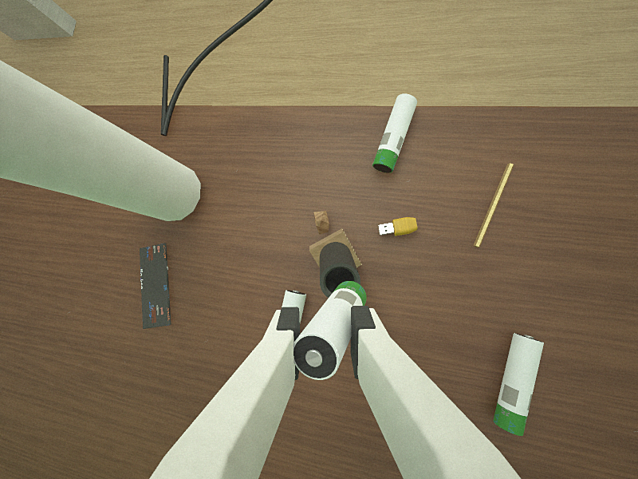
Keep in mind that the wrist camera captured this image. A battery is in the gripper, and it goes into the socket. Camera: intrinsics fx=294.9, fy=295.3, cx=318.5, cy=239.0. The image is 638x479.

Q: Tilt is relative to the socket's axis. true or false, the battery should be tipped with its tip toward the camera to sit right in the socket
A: true

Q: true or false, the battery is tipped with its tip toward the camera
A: false

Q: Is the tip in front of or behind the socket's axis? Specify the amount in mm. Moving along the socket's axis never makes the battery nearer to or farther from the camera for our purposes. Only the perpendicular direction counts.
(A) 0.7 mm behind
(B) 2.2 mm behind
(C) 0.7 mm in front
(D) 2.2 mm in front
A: D

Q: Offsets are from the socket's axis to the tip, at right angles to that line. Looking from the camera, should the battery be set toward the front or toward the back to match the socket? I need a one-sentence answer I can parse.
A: It should be set toward the back.

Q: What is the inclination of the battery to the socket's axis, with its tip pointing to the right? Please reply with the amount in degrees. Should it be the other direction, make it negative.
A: 16

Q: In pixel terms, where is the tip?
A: (350, 296)

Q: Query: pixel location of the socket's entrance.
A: (340, 282)

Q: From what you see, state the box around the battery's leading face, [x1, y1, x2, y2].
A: [335, 280, 366, 311]

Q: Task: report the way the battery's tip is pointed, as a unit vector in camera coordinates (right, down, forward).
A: [0.30, -0.16, 0.94]

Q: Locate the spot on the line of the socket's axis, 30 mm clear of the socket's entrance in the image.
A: (344, 302)

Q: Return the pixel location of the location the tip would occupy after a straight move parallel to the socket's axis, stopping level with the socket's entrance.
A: (346, 278)

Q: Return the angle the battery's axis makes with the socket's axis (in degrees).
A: 18
